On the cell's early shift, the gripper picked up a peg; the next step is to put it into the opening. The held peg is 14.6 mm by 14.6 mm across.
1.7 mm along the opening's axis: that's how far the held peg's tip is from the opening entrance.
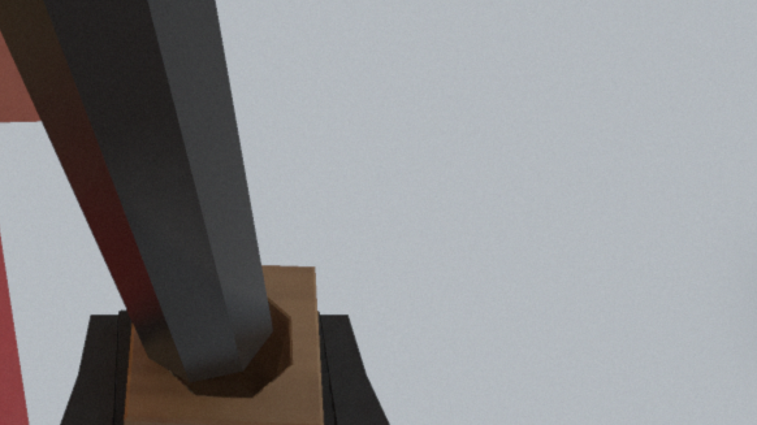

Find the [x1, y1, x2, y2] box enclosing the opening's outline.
[159, 284, 290, 396]
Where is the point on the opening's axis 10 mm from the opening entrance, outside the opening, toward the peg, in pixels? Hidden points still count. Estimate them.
x=230, y=290
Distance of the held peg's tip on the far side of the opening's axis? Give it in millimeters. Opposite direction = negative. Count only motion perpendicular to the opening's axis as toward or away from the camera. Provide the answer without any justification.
0
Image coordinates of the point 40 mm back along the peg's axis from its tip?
x=123, y=52
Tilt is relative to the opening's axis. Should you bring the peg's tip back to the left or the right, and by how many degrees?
The left, 11°
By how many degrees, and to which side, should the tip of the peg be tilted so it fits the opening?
11° to the left
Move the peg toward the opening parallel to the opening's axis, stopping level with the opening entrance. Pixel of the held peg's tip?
x=207, y=335
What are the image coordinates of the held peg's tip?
x=207, y=328
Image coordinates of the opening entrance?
x=225, y=338
